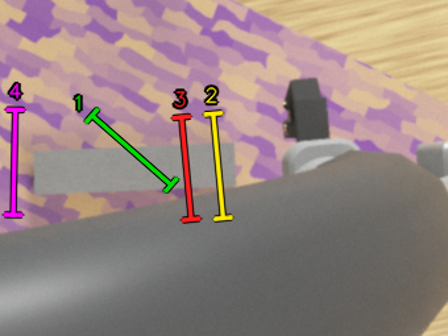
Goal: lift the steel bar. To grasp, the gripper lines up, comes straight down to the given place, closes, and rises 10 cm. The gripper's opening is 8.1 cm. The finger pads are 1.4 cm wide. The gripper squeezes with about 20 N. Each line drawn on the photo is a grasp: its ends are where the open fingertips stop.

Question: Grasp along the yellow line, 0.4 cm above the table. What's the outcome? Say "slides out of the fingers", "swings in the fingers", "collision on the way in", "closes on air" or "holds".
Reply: swings in the fingers
